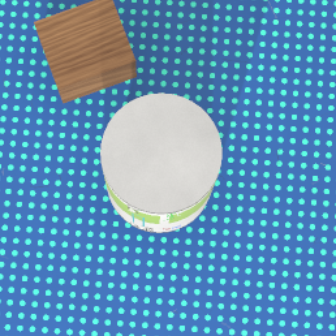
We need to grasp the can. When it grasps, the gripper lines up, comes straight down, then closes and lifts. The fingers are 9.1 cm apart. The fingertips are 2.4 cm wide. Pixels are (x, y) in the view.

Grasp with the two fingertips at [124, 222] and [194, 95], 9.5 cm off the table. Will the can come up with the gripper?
Yes.
